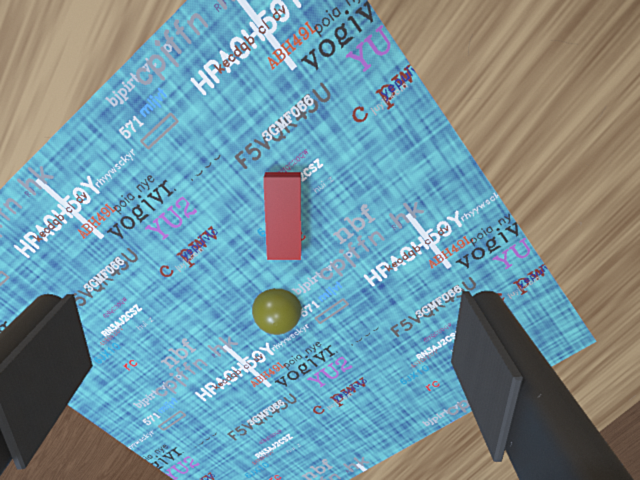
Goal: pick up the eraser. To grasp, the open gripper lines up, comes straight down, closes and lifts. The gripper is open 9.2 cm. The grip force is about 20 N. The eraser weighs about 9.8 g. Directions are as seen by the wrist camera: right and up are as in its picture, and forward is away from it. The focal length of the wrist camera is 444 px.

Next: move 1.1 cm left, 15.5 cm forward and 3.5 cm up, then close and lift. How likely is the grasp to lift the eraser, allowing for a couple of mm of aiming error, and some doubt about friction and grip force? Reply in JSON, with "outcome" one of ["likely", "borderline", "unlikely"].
{"outcome": "likely"}

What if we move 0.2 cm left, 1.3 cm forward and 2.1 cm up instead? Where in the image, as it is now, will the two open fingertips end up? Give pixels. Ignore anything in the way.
[102, 245] and [433, 243]

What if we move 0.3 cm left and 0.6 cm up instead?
[72, 306] and [443, 303]

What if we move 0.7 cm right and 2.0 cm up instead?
[113, 250] and [483, 248]

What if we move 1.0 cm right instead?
[124, 330] and [494, 327]

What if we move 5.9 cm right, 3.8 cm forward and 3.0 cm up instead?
[322, 217] and [596, 215]
